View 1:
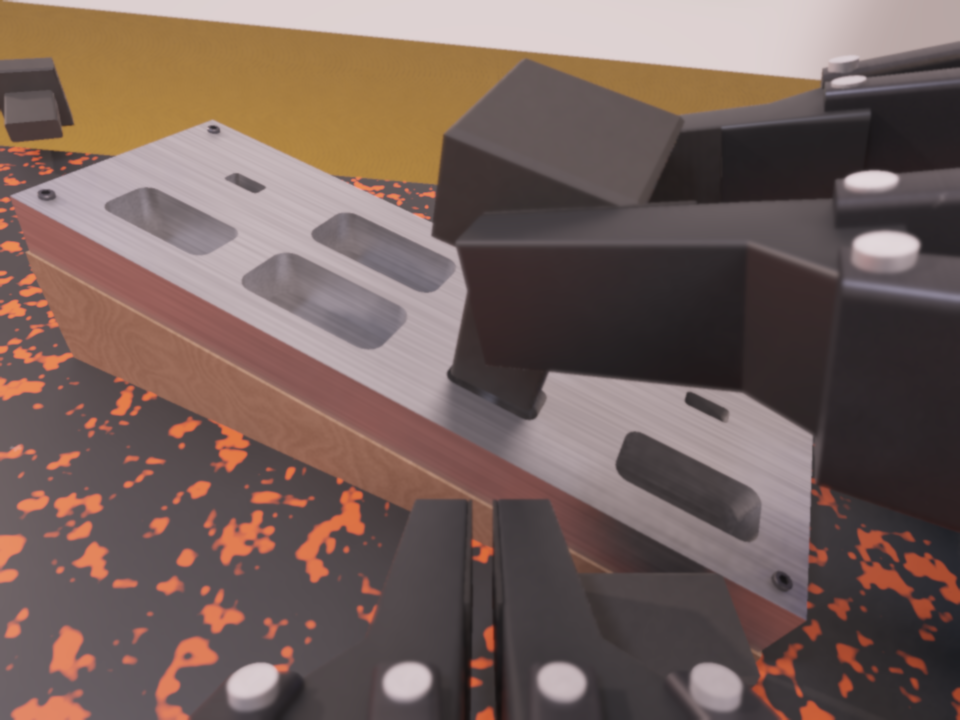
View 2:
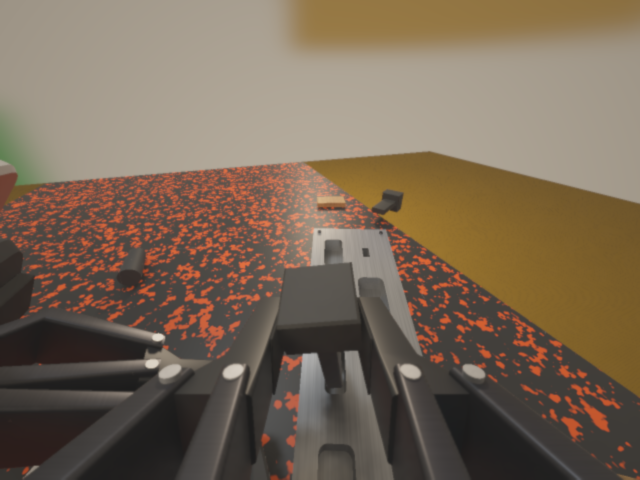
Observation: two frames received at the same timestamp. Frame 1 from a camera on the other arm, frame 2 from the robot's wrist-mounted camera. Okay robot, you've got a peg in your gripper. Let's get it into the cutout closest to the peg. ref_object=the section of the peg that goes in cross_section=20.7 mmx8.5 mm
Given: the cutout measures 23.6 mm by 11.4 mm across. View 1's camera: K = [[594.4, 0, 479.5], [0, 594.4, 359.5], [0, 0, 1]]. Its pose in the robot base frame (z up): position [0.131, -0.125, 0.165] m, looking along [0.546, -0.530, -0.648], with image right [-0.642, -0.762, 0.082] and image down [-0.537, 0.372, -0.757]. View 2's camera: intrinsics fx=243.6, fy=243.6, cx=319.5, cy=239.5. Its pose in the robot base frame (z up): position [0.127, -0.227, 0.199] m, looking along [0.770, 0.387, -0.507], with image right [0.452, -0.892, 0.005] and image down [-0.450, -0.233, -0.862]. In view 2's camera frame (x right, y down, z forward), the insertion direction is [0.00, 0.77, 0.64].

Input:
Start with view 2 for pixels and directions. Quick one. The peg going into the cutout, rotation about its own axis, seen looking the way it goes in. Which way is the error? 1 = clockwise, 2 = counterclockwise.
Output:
2
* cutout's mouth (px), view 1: (496, 385)
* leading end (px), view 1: (496, 380)
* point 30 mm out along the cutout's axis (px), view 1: (533, 286)
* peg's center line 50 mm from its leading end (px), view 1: (550, 202)
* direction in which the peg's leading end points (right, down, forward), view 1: [-0.16, 0.62, 0.77]
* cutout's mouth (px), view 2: (335, 369)
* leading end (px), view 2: (333, 367)
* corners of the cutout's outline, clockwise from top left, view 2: (325, 348), (344, 349), (346, 394), (324, 393)
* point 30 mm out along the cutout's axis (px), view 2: (337, 342)
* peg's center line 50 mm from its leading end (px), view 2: (322, 313)
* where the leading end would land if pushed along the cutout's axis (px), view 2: (333, 369)
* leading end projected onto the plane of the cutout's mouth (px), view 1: (494, 387)
